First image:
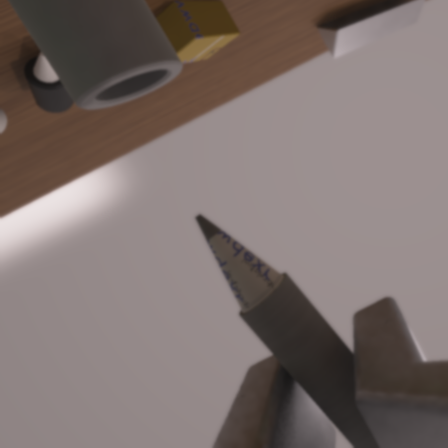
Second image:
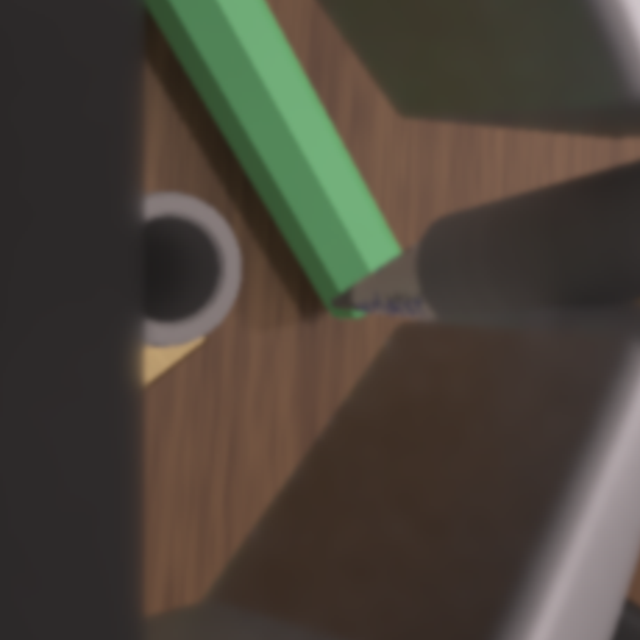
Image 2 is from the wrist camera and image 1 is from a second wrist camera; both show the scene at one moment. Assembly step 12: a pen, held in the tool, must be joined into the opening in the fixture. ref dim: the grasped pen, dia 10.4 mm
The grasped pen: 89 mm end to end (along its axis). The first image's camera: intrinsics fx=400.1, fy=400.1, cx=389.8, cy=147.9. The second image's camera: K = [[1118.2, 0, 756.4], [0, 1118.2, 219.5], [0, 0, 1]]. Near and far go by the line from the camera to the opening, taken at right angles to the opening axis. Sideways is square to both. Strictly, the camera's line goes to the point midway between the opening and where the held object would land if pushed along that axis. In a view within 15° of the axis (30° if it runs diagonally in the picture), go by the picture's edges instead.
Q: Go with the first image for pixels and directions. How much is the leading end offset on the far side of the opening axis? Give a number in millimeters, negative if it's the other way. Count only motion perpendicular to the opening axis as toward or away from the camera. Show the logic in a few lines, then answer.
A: The first image: leading end at (197, 215), opening at (134, 86)
The second image: leading end at (335, 302), opening at (171, 269)
Let g be the gap along the axis, d the offset away from the first image's camera, and s the offset to the right in the first image
s ≈ -2.3 mm
In the first image it looks 23.4 mm out along the axis: 0.97 g + 0.24 d = 23.4
In the second image it looks 13.8 mm out along the axis: 0.5 g + 0.8 d + 0.34 s = 13.8
Solving: g = 23.2 mm, d = 3.7 mm
Answer: 3.7

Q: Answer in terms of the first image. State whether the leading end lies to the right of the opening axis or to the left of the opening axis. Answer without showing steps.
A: Left

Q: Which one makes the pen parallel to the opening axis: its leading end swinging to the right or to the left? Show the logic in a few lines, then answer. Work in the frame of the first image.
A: Leading end at (197, 215)
30 mm back along its center line: (303, 340)
If it were straight, that would be at (283, 352)
The difference has a component of 23.1 px to the right
At about 5.99 px/mm, that's 23.1 / 5.99 = 3.9 mm
Its tail end leans asin(3.9 / 30) = 7° that way, so its leading end points to the left
Answer: Right

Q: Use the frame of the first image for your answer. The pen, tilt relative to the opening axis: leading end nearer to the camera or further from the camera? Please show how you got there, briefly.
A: If it were straight, the pen would be seen about 93° from end-on
It's seen about 89° from end-on
Its tail end leans 93 - 89 = 4° nearer to the camera, so its leading end points further from the camera
Answer: Further
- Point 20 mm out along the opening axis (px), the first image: (200, 193)
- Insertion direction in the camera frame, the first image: [-0.47, -0.87, -0.14]
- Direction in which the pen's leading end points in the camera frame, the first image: [-0.59, -0.79, -0.13]
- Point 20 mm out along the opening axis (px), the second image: (289, 266)
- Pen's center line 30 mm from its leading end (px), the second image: (564, 248)
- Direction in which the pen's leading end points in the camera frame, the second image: [-0.82, 0.19, 0.55]
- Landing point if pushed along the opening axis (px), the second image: (196, 302)
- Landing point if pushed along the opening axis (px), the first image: (123, 97)
